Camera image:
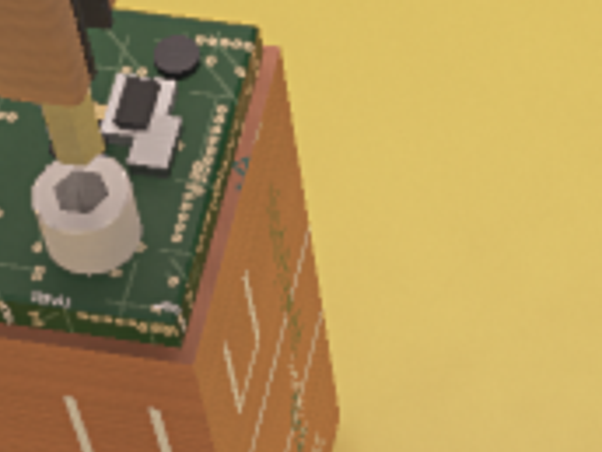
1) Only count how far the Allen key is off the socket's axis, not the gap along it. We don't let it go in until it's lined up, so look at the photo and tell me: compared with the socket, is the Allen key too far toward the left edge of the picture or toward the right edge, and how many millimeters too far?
Toward the right edge, 1.4 mm
